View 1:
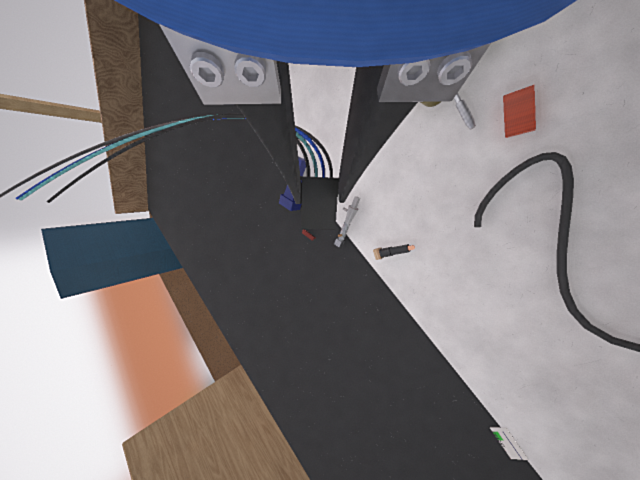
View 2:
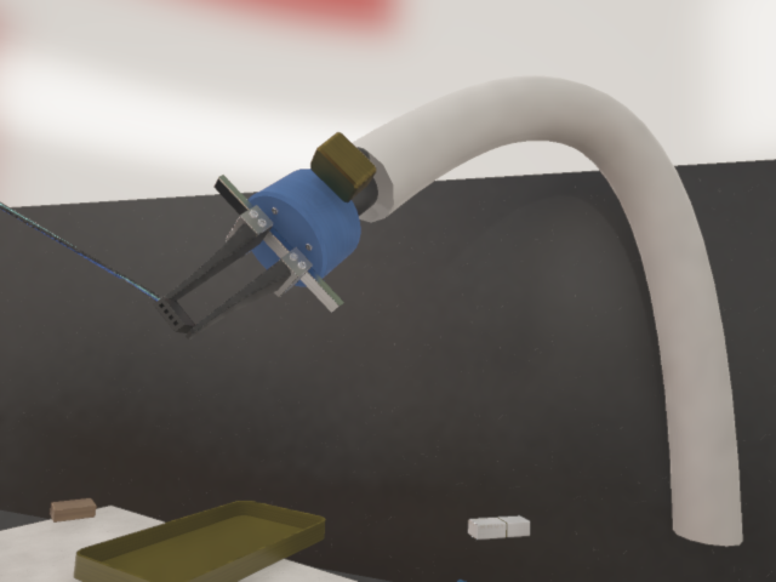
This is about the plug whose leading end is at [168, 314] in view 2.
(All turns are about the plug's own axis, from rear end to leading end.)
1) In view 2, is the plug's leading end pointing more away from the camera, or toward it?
toward
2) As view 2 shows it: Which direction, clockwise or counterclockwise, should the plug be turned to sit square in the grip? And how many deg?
counterclockwise, 5 degrees
